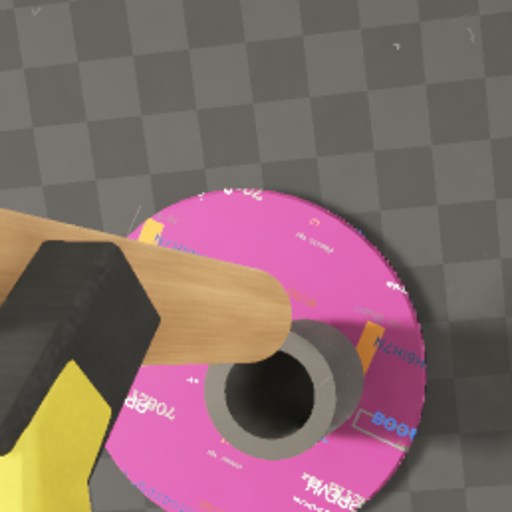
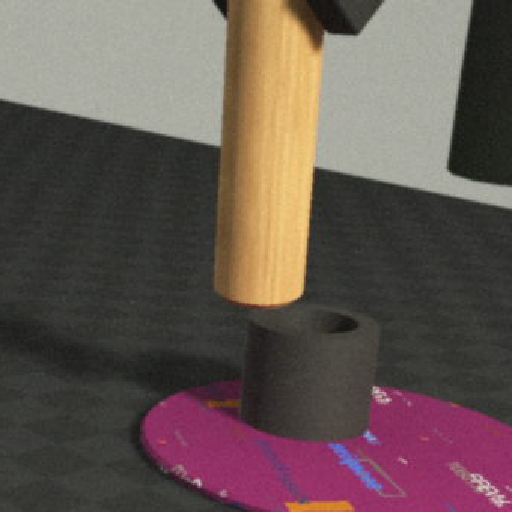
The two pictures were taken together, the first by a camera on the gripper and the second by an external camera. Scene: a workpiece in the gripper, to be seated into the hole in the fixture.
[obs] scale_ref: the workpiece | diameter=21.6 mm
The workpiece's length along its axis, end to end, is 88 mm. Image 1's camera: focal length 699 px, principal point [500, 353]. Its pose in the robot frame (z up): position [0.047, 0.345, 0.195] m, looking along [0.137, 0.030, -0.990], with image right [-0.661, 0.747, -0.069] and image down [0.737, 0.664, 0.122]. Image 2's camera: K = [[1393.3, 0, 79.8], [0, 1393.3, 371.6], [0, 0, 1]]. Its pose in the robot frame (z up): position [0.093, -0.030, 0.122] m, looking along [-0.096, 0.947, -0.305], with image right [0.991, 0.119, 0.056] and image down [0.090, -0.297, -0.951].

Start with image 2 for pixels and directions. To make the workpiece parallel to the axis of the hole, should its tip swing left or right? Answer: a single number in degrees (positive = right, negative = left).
-1

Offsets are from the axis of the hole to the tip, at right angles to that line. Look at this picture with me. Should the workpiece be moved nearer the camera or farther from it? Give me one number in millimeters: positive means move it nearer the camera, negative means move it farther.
-13.8 mm

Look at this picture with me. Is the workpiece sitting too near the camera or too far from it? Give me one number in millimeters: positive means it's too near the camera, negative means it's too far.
+13.8 mm

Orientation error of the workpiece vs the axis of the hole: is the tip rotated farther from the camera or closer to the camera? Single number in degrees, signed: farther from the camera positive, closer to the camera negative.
8

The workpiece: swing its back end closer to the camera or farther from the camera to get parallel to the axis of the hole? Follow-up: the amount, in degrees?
Farther, 8 deg

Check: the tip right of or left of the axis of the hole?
Left
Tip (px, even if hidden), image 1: [251, 315]
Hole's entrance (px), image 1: [269, 394]
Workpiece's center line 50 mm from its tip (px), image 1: [93, 299]
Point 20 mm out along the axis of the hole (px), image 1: [233, 410]
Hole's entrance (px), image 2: [313, 320]
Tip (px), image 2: [257, 294]
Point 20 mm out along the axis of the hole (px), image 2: [322, 243]
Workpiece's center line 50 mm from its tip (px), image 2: [271, 92]
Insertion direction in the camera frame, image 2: [-0.06, 0.95, 0.30]
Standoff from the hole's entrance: 8.7 mm
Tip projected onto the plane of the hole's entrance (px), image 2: [254, 329]
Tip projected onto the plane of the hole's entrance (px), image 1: [266, 313]

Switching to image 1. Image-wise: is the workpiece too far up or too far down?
Too far up

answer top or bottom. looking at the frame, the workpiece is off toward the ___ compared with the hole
top
